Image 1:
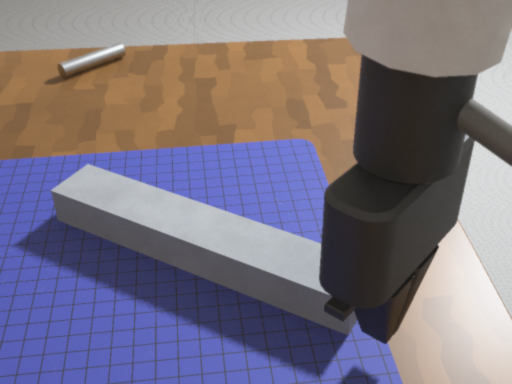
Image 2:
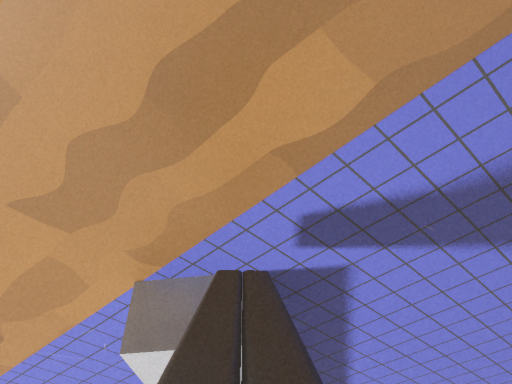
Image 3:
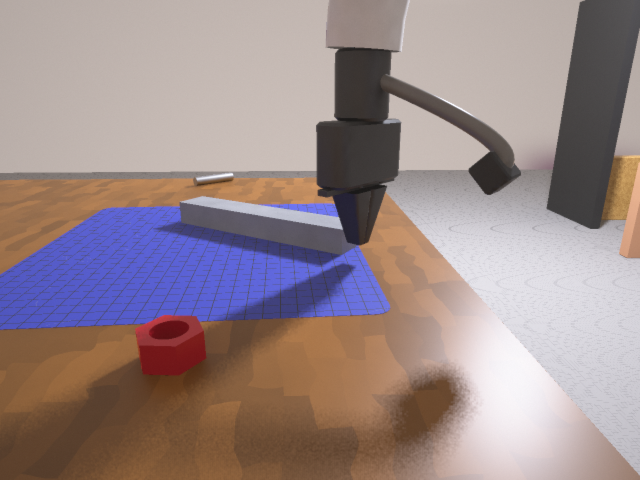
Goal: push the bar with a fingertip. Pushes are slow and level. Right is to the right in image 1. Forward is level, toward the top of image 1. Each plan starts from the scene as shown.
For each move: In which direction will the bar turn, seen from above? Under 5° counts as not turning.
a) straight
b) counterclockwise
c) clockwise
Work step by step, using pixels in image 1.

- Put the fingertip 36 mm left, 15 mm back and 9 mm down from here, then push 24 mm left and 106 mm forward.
Center of mass: [202, 239]
Path: [320, 360] to [274, 243]
Looking along the push, its line passes 51 mm right of the center of mass.
Pushing on the right turns it counterclockwise.
Answer: b

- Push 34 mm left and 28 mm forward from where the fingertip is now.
Center of mass: [202, 239]
Path: [379, 330] to [318, 297]
Looking along the push, its line passes 1 mm right of the center of mass.
That leaves almost no lever to turn it.
Answer: a
